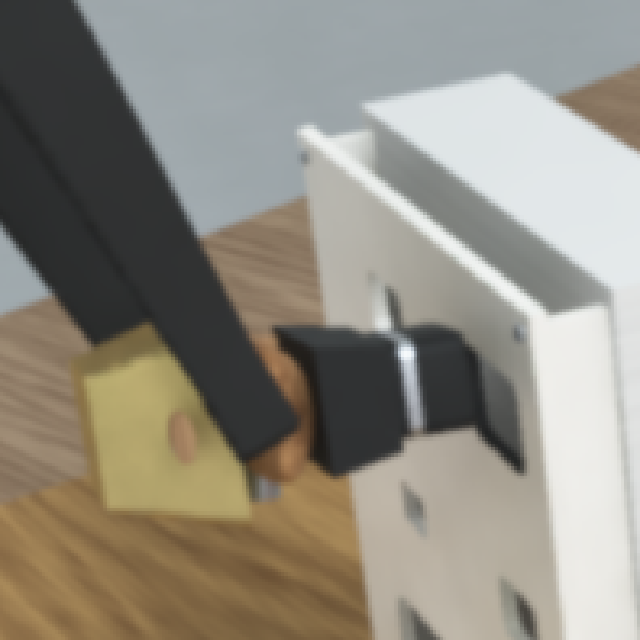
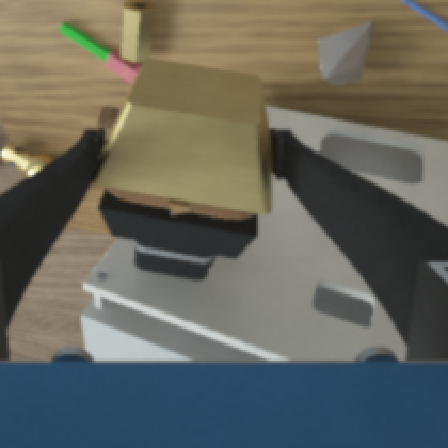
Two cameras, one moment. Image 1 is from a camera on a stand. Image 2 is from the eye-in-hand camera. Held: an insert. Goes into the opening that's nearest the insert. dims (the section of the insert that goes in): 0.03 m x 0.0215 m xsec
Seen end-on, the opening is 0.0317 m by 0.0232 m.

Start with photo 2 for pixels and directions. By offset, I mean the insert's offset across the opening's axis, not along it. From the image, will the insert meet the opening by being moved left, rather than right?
No
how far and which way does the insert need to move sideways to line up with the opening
3 mm right
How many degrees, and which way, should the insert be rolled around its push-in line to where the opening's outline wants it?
15° clockwise.
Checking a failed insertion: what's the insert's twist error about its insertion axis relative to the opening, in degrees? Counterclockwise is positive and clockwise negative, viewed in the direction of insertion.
15°
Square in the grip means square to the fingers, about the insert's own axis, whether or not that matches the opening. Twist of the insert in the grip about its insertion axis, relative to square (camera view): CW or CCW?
CW
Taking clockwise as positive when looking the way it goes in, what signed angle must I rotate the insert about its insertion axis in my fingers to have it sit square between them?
-9°
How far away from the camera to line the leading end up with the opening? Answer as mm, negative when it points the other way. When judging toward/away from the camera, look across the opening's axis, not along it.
10
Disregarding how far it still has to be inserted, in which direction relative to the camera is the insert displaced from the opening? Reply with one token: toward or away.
toward
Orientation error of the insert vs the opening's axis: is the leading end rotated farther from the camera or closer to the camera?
farther
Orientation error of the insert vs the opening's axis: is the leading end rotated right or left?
left
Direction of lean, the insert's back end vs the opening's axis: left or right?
right
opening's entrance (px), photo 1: [494, 409]
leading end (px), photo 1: [456, 373]
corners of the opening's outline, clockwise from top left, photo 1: [461, 338], [516, 385], [527, 482], [473, 431]
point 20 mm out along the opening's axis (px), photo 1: [410, 431]
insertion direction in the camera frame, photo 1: [0.90, -0.27, 0.35]
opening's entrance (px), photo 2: [179, 249]
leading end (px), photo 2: [173, 255]
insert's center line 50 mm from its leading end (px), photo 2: [186, 162]
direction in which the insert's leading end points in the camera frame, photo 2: [-0.09, 0.79, 0.60]
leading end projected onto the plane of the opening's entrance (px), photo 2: [173, 267]
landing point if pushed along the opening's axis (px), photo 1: [486, 365]
